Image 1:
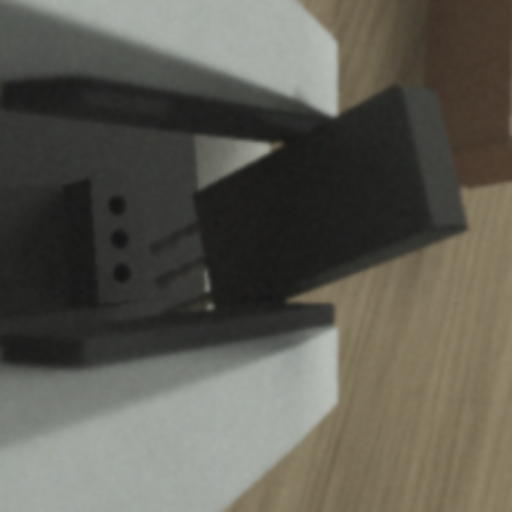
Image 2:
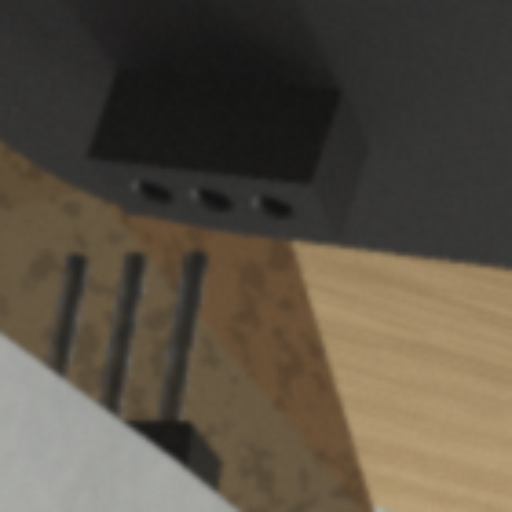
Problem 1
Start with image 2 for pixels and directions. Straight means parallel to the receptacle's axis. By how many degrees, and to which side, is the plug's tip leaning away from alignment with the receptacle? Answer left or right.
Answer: 8 degrees, left

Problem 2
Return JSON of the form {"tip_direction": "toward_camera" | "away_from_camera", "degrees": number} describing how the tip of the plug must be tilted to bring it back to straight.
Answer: {"tip_direction": "toward_camera", "degrees": 4}

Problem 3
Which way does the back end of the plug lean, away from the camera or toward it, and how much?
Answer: Toward the camera, 4 degrees.

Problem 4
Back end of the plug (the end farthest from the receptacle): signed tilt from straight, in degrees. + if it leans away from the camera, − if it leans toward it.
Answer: -4°

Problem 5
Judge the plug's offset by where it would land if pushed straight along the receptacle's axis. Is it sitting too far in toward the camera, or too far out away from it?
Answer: Too far out away from it

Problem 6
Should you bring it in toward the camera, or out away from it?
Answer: In toward the camera

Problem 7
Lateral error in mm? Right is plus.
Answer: -2 mm

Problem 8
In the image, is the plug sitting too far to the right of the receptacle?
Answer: No
